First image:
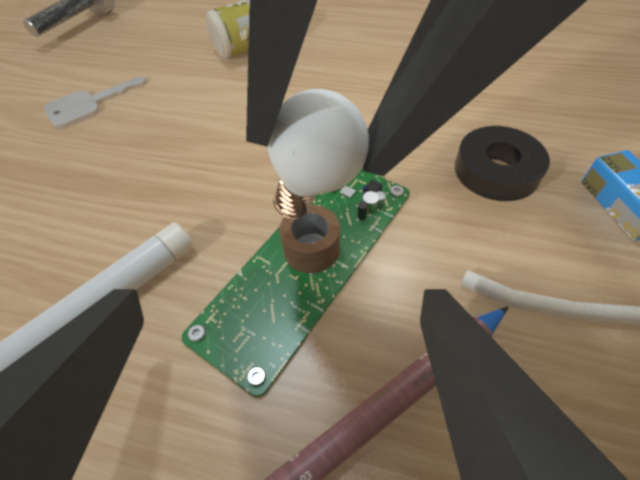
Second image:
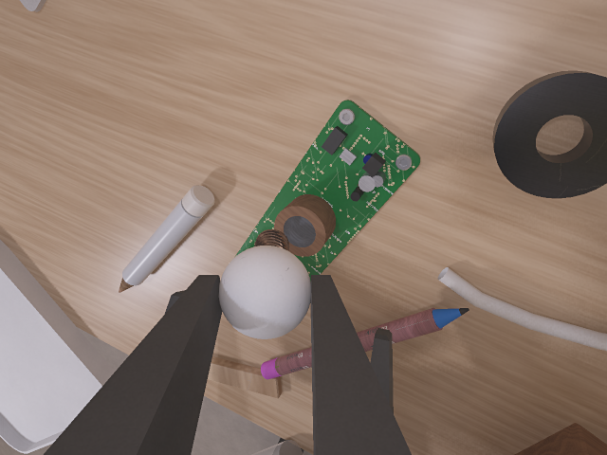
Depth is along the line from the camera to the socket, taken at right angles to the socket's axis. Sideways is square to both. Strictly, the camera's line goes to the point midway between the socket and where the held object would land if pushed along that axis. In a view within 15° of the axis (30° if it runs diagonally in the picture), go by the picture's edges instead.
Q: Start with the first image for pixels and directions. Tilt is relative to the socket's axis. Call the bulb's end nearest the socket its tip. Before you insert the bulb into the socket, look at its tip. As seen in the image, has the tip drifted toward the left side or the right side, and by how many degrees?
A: The left side, 20 degrees
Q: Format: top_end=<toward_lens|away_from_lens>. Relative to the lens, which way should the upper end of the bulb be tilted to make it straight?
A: top_end=away_from_lens
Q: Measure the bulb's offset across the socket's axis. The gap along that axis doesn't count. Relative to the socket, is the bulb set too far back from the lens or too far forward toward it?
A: Too far back from the lens, 1 mm.
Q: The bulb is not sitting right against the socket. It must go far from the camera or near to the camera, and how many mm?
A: Near to the camera, by 1 mm.
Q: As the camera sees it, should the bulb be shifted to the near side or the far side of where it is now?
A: the near side
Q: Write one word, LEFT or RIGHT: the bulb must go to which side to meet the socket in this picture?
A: RIGHT
